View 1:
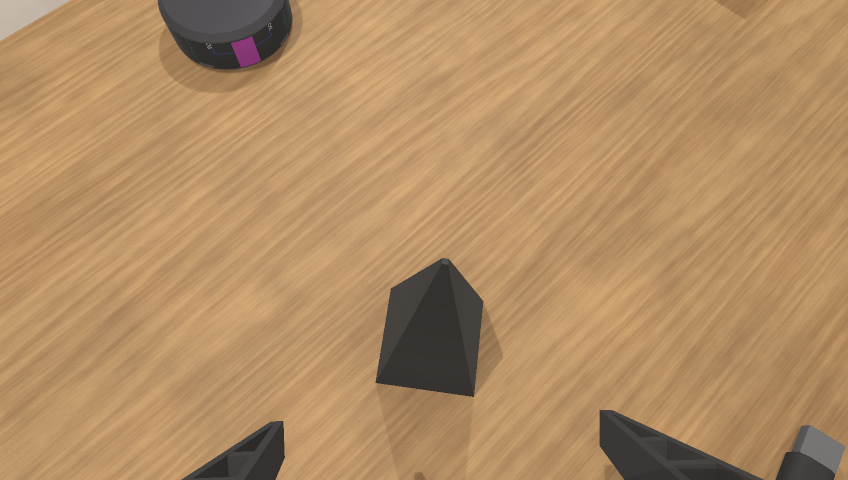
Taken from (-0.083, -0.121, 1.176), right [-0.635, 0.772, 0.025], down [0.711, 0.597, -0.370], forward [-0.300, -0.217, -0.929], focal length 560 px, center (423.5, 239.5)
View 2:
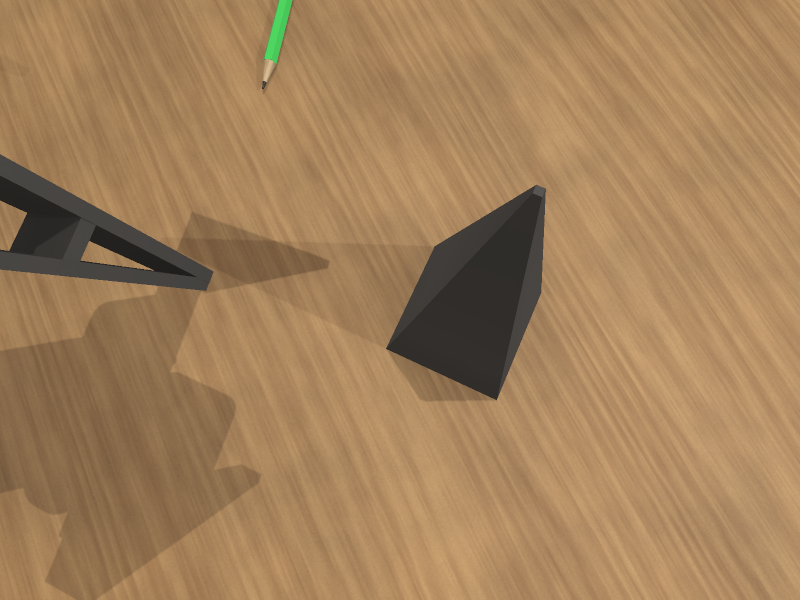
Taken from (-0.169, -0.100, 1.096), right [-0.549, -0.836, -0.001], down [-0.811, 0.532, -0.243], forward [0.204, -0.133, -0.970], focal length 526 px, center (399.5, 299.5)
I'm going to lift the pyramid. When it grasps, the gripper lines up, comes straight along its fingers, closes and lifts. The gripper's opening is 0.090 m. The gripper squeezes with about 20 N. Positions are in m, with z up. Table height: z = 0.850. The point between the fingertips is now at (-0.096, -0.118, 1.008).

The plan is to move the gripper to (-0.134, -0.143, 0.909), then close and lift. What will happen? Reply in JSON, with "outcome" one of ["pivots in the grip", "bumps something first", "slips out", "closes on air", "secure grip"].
{"outcome": "secure grip"}

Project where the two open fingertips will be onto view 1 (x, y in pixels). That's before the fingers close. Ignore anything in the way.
(346, 346) and (534, 341)

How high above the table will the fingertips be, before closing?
0.059 m

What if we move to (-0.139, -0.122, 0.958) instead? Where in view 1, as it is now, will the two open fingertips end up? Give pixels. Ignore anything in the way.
(384, 346) and (612, 339)

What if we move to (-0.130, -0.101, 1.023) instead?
(411, 376) and (740, 366)

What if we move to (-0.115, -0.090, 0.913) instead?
(407, 456) and (610, 448)

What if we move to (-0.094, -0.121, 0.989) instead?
(287, 441) and (572, 431)
